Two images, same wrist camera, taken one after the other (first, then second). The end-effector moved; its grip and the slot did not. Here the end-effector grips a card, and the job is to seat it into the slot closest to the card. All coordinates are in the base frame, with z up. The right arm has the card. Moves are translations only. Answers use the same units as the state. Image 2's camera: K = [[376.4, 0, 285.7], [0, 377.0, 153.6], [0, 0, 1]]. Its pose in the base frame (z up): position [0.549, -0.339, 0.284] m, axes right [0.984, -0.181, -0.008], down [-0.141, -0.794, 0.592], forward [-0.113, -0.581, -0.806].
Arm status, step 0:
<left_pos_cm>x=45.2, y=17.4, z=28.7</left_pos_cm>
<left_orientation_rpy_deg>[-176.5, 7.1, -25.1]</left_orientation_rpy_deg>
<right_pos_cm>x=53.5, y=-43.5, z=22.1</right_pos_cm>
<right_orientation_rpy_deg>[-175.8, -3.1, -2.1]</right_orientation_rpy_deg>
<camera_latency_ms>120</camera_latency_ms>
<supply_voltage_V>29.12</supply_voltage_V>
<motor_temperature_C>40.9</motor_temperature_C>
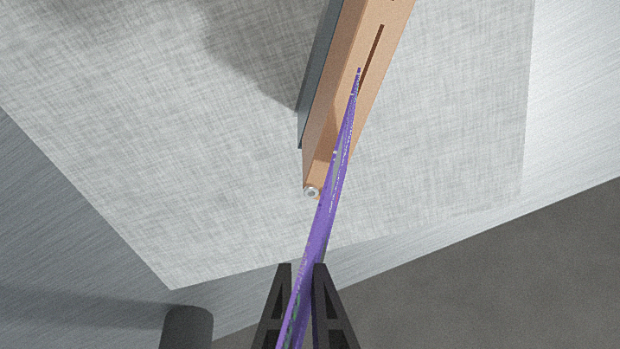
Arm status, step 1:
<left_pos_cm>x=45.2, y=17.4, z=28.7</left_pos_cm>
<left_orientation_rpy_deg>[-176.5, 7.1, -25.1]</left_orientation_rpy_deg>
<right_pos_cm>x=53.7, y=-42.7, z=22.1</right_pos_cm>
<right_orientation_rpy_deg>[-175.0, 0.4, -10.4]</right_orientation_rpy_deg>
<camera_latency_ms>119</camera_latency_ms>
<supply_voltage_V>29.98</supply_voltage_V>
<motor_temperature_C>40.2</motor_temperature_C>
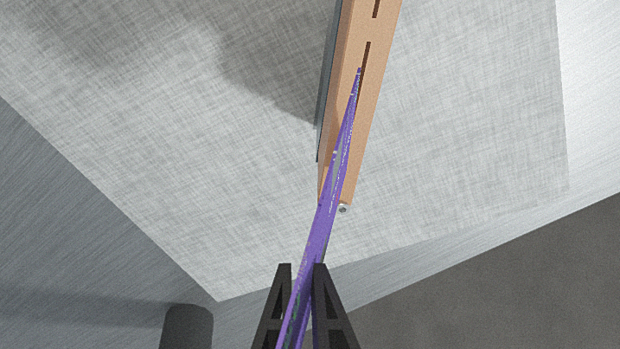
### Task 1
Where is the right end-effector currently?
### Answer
x=53.7, y=-42.7, z=22.1
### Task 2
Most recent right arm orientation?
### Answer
[-175.0, 0.4, -10.4]
